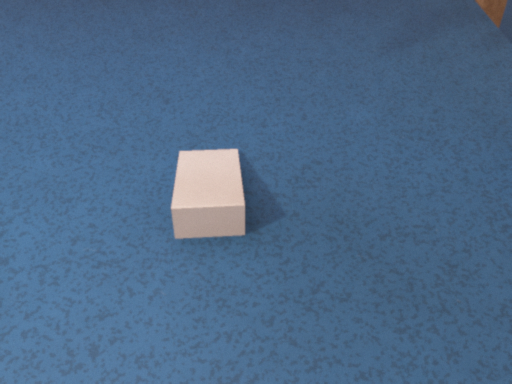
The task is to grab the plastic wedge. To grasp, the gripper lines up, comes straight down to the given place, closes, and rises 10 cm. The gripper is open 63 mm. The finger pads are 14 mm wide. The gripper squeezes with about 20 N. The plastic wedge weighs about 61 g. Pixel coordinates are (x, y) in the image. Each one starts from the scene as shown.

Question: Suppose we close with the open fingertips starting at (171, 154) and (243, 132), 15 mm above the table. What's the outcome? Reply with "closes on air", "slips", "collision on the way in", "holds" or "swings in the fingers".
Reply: closes on air

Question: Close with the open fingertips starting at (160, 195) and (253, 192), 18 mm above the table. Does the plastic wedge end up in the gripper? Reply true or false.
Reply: true

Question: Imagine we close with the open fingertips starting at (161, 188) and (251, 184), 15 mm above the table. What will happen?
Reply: It's held firmly, and lifts cleanly.

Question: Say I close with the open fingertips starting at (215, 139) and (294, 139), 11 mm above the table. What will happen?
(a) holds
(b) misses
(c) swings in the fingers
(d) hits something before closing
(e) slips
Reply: b

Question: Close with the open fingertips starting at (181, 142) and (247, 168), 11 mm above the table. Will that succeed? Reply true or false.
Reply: false

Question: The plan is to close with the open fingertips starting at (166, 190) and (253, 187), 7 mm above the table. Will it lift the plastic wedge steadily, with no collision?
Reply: Yes.

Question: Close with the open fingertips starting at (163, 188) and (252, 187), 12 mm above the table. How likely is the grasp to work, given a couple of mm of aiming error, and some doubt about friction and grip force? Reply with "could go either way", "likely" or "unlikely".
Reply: likely

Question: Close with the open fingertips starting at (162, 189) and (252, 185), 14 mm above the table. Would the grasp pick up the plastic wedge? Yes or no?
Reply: Yes

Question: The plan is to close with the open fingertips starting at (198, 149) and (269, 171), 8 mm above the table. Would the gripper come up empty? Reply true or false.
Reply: true
